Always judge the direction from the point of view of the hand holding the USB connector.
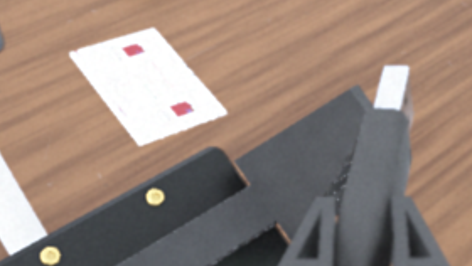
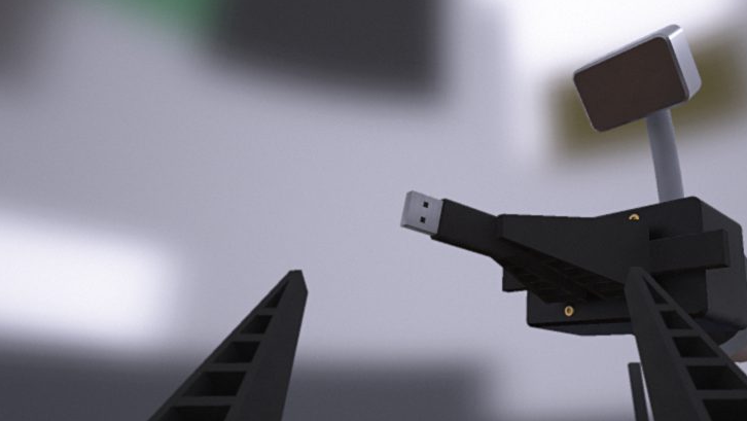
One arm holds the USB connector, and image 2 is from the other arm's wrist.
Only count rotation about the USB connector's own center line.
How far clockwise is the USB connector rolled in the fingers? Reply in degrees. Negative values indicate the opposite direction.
-7
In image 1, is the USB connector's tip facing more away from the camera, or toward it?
Away
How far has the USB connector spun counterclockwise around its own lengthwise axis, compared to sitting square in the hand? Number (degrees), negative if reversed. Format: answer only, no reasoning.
7
